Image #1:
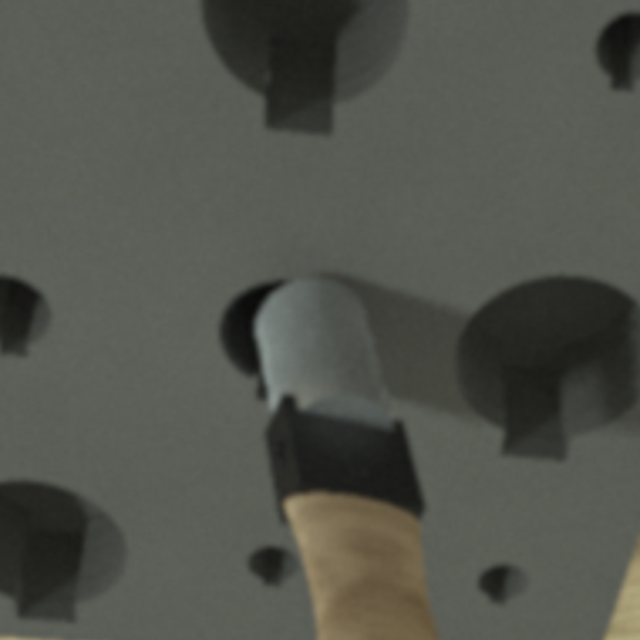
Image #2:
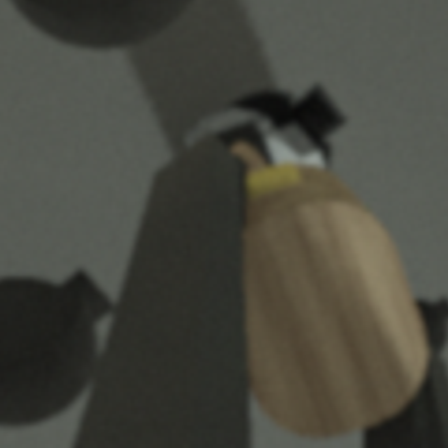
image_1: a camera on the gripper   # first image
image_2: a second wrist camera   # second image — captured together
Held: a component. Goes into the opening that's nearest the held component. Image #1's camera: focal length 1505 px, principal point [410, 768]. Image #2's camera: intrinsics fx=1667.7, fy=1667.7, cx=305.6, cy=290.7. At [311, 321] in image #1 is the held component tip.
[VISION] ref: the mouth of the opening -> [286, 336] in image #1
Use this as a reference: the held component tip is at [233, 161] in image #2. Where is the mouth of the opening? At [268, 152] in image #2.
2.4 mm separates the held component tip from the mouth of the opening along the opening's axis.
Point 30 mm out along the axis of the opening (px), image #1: [276, 472]
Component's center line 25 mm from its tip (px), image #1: [336, 434]
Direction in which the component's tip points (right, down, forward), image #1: [-0.18, -0.81, 0.56]
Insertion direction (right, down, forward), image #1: [0.00, -0.82, 0.58]
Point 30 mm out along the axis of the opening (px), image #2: [317, 214]
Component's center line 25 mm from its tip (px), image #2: [250, 191]
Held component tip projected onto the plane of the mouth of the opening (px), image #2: [230, 156]
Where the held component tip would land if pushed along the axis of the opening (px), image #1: [311, 311]

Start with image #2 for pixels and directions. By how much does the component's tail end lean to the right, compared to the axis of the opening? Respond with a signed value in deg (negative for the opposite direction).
-6

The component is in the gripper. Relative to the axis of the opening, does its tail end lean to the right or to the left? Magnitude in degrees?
6° left

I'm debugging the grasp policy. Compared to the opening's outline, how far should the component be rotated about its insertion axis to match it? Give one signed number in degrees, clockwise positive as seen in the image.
-18°

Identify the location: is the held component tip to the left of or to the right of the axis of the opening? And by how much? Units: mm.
6.3 mm left

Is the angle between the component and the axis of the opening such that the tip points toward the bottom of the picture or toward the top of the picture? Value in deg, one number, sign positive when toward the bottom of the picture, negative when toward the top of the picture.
8
